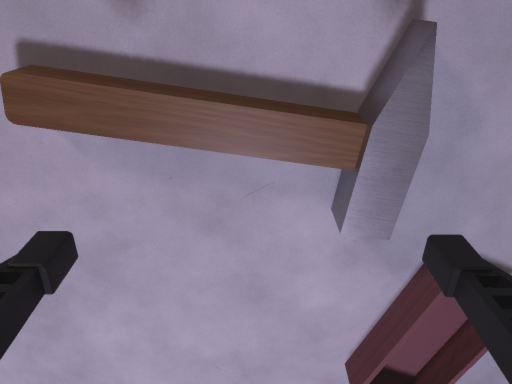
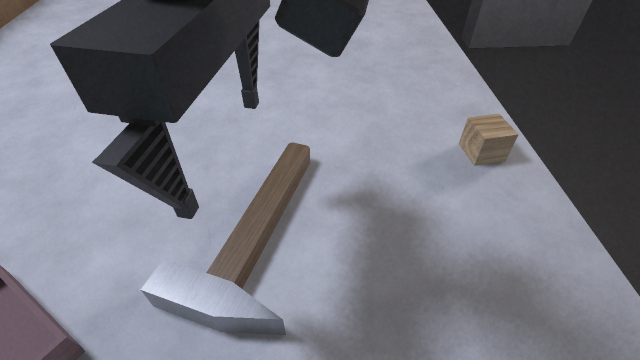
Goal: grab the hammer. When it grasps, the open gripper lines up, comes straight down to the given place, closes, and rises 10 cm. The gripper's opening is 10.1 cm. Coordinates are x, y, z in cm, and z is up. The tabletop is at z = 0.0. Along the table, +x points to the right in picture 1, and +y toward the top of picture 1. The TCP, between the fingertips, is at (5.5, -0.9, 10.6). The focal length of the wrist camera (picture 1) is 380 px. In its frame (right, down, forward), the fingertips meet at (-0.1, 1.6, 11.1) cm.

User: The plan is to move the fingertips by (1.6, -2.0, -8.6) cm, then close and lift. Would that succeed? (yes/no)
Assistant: no

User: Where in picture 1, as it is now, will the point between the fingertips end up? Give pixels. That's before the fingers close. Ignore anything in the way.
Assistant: (282, 180)

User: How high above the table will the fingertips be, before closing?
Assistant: 1.9 cm

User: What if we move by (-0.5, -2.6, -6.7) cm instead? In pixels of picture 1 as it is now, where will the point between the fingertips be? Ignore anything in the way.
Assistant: (242, 208)

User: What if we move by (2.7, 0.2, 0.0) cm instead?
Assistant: (342, 241)

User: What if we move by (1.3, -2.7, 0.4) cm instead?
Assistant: (294, 324)

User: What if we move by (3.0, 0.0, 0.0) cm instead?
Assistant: (355, 246)

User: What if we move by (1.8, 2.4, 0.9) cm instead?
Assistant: (323, 186)

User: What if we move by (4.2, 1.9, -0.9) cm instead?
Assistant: (394, 172)

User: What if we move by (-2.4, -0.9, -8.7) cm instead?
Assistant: (204, 160)
